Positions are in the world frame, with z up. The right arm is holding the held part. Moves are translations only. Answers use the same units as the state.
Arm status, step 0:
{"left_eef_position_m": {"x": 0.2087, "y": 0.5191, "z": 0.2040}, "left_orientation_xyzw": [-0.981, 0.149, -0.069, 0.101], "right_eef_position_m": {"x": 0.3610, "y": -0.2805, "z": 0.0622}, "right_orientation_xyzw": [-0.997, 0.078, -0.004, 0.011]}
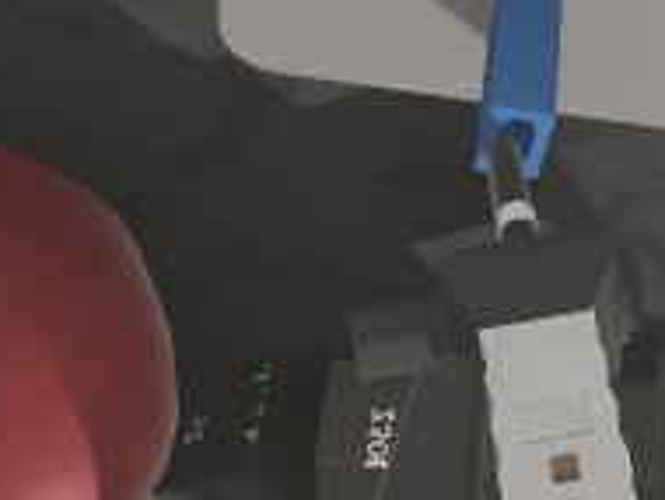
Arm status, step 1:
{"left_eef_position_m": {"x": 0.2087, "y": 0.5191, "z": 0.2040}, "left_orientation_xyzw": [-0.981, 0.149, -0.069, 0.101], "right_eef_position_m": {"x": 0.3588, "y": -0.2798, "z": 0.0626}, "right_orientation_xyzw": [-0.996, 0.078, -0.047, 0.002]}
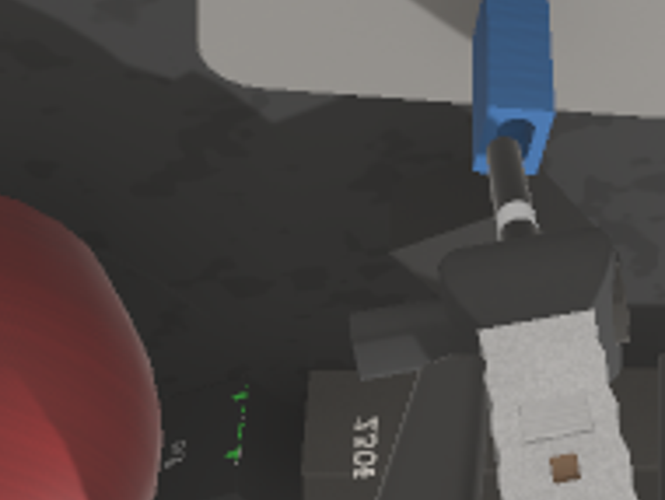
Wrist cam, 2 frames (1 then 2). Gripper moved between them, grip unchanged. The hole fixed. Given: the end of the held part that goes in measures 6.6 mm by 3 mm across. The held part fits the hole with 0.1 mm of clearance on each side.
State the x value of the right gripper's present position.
0.3588 m
